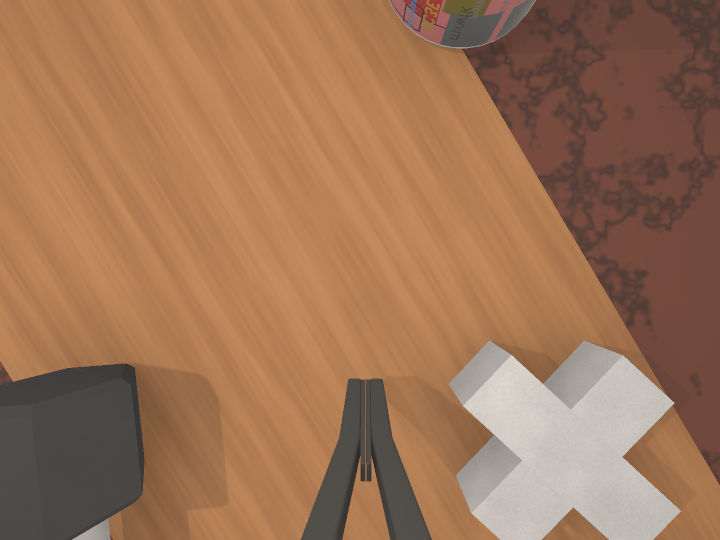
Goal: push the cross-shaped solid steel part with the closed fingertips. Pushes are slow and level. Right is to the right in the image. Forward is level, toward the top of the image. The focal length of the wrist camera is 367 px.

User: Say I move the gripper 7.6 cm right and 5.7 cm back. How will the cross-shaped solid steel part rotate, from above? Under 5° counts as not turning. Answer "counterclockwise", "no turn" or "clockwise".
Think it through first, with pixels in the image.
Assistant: The push goes from (365, 387) to (556, 530).
In the image, it goes mostly right.
The center of mass is at (555, 442). Projected to the push's height, it's at (560, 447).
The push's line passes below the center of mass.
Pushing right, below the center of mass, turns it counterclockwise.
Answer: counterclockwise
